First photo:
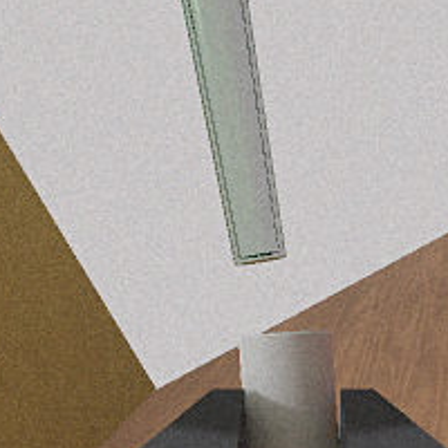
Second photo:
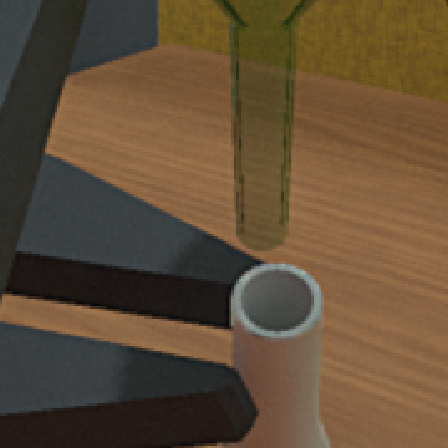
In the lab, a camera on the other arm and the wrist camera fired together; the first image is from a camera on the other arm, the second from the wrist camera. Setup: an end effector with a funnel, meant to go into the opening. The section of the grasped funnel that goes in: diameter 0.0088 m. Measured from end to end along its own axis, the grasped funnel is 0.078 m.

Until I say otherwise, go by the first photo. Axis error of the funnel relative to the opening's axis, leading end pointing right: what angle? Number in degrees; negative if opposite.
+6
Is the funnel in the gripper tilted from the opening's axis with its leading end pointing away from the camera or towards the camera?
away
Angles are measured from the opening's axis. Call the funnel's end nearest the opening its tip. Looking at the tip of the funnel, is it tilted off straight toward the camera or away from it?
Away
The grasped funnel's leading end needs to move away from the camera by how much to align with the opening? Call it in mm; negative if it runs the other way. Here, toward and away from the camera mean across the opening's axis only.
+3.3
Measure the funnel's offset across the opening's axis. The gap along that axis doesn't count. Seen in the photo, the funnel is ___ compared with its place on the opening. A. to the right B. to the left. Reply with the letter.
B
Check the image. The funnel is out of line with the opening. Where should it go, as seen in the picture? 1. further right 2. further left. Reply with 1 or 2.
1
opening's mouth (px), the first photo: (284, 333)
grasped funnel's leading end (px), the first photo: (260, 261)
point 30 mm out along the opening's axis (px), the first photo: (268, 114)
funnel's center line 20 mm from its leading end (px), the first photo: (234, 112)
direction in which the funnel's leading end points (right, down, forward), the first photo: [0.17, 0.98, 0.05]
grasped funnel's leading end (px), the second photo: (262, 232)
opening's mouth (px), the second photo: (277, 299)
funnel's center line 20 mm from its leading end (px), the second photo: (262, 117)
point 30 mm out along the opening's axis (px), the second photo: (278, 148)
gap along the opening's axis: 9.8 mm
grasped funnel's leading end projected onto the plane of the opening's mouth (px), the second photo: (262, 278)
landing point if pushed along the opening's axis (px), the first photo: (265, 333)
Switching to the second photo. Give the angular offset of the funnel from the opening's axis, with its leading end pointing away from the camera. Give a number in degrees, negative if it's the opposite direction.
-6
